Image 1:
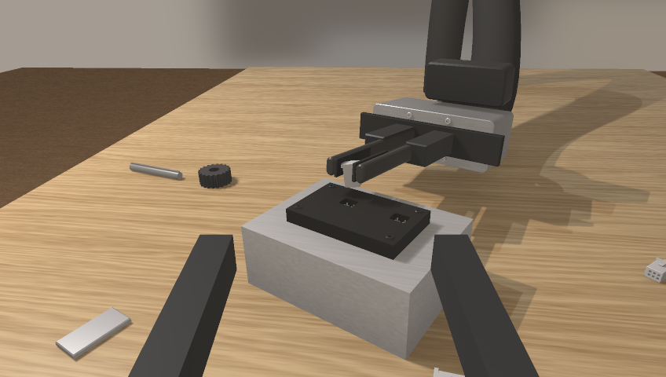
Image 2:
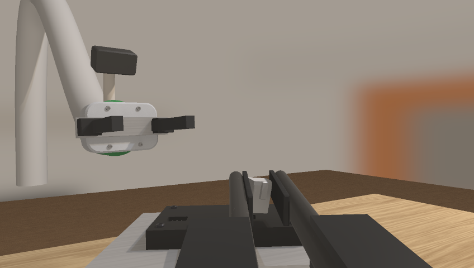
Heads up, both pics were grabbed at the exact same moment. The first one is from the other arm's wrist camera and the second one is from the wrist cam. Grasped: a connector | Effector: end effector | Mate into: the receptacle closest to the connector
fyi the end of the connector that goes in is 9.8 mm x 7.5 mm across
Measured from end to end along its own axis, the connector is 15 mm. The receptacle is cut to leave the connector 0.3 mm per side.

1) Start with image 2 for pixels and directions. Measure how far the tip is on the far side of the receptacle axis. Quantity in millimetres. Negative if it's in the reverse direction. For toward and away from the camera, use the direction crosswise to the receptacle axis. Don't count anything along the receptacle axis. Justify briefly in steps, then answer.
Image 2: tip at (255, 210), receptacle at (246, 217)
Image 1: tip at (353, 185), receptacle at (348, 202)
Let g be the gap along the axis, d the offset away from image 2's camera, and s the offset to the right in image 2
s ≈ 4.8 mm
In image 2 it looks 2.8 mm out along the axis: 0.96 g + 0.27 d = 2.8
In image 1 it looks 3.1 mm across the axis (right is positive): -0.61 d - 0.79 s = 3.1
Solving: g = 6.1 mm, d = -11.3 mm
Answer: -11.3

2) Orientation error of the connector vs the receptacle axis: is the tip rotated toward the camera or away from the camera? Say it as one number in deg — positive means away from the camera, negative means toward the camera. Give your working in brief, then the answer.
If it were straight, the connector would be seen about 75° from end-on
It's seen about 74° from end-on
Its back end leans 75 - 74 = 1° toward the camera, so its tip points away from the camera
Answer: 1

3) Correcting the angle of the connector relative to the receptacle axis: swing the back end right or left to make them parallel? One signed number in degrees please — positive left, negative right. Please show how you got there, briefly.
Tip at (255, 210)
10 mm back along its center line: (258, 190)
If it were straight, that would be at (255, 190)
The difference has a component of 3.6 px right
At about 2.08 px/mm, that's 3.6 / 2.08 = 1.7 mm
Its back end leans asin(1.7 / 10) = 10° that way, so its tip points left
Answer: 10

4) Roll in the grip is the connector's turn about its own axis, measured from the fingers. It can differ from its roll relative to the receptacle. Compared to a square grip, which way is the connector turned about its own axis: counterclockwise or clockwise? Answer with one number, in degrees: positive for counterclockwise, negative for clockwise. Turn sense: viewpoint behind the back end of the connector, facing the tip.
23

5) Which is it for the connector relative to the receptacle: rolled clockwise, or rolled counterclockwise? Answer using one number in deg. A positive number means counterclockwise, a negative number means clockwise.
23
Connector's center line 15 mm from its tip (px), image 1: (350, 163)
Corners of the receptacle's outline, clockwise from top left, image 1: (338, 202), (345, 198), (359, 202), (352, 207)
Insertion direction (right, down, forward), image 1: [0.02, 0.90, 0.43]
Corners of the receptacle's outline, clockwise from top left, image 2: (236, 215), (255, 214), (256, 219), (236, 219)
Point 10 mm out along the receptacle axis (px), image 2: (245, 197)
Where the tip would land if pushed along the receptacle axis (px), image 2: (255, 223)
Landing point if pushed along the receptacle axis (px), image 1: (353, 194)

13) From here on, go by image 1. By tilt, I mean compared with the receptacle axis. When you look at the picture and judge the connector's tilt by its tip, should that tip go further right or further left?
The tip should go further left.

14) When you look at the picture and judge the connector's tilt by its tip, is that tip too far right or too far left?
The tip is too far right.
